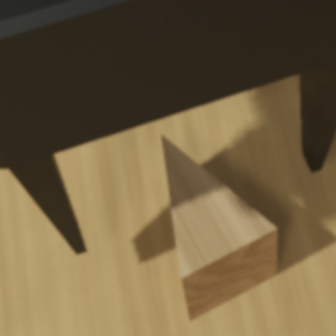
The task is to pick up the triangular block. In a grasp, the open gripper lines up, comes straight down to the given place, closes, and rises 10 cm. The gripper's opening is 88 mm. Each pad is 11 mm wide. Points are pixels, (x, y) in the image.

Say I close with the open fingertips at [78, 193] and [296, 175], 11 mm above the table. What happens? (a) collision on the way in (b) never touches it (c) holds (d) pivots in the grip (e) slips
c
